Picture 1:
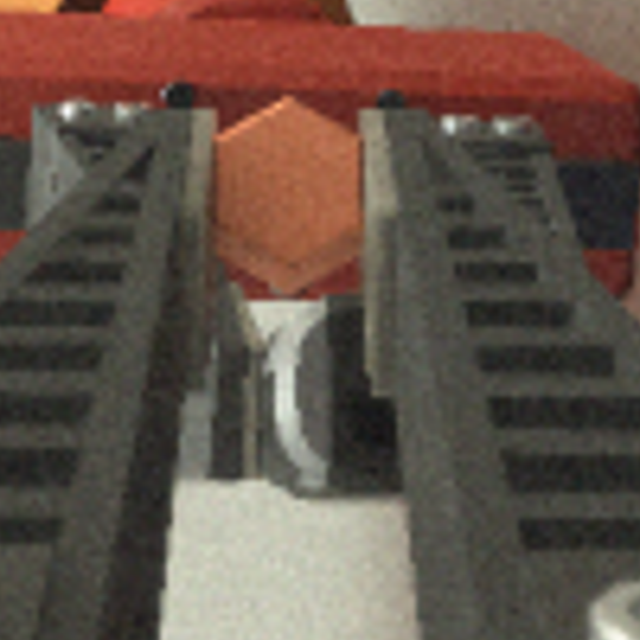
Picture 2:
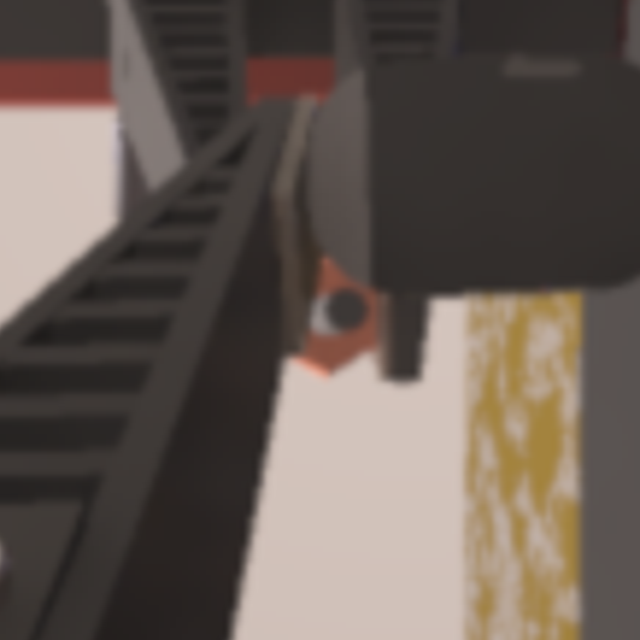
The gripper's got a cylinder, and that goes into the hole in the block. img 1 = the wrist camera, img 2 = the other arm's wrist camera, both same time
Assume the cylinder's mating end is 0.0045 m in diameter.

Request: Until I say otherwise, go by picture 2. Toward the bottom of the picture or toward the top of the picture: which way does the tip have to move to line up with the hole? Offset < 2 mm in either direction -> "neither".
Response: Up

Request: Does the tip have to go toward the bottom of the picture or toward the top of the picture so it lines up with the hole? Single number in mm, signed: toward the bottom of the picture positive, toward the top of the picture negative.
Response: -14

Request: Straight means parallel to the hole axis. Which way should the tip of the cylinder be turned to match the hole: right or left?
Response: Left

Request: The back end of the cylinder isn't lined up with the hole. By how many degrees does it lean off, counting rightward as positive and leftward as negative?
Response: -9°

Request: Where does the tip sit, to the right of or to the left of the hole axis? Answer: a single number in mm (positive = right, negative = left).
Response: -9

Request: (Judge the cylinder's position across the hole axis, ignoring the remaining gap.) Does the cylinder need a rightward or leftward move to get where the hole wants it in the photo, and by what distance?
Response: Rightward, 9 mm
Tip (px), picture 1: (289, 276)
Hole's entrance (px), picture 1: (377, 419)
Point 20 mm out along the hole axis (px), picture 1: (419, 402)
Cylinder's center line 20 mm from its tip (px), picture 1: (289, 241)
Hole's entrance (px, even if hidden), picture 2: (435, 164)
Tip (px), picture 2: (346, 309)
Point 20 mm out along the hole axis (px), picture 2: (442, 179)
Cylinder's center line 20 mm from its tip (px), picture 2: (333, 314)
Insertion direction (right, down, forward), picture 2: [-0.05, -0.16, -0.99]
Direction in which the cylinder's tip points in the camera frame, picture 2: [0.10, -0.18, -0.98]

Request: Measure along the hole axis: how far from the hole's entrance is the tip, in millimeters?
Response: Hard to tell from this far: roughly 0 to 15 mm. A closer look would settle it.
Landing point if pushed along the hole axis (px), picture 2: (344, 309)
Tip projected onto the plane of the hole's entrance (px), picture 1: (285, 279)

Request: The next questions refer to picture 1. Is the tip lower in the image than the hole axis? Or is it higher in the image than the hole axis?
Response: Higher

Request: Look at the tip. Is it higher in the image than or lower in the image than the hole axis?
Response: Higher
